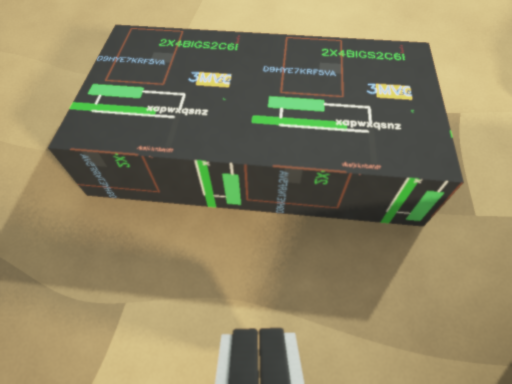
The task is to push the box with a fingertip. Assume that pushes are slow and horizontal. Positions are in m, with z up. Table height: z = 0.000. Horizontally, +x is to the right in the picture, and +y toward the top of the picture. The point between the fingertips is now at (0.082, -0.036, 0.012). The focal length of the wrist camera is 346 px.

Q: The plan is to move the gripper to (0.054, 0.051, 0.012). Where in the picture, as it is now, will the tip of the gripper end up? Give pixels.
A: (182, 99)

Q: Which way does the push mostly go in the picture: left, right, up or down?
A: up

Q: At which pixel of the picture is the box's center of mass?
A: (259, 118)

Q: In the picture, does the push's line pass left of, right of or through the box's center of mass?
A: Left of it

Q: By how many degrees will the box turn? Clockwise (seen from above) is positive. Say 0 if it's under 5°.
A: 37
